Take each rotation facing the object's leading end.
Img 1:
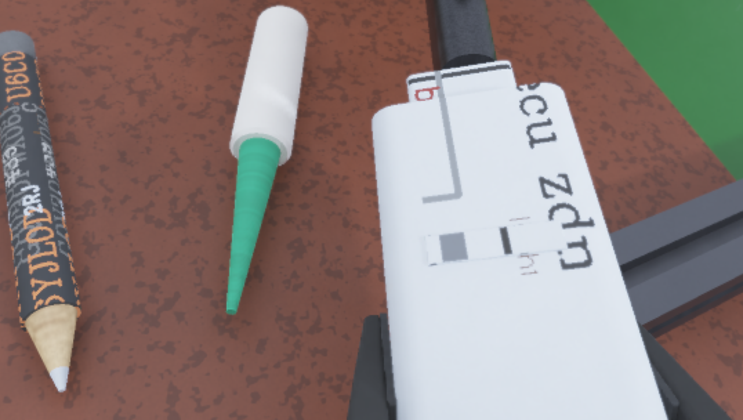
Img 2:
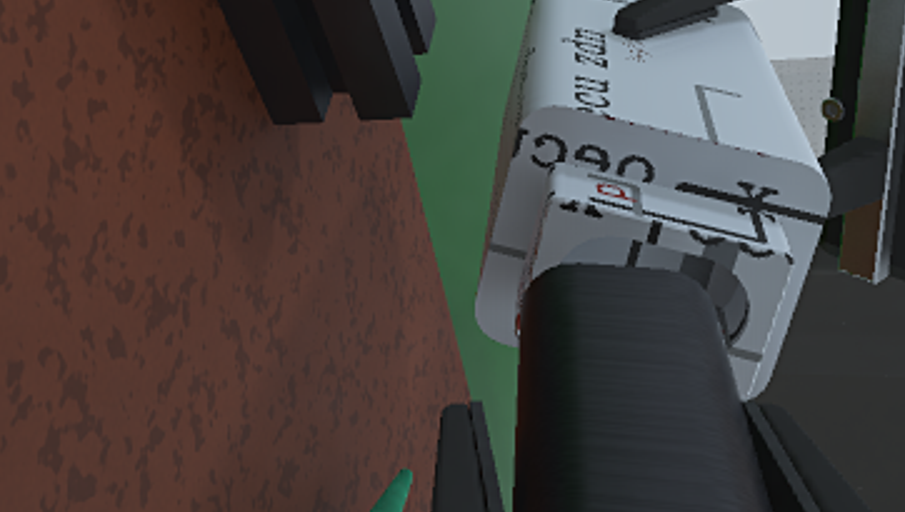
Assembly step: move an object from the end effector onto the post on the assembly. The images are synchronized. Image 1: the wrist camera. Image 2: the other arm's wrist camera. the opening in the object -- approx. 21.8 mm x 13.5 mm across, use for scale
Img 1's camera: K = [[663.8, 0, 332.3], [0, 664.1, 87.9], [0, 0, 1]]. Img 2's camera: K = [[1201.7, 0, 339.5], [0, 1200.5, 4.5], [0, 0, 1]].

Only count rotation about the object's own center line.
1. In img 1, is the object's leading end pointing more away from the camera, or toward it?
away

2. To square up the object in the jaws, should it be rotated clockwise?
no
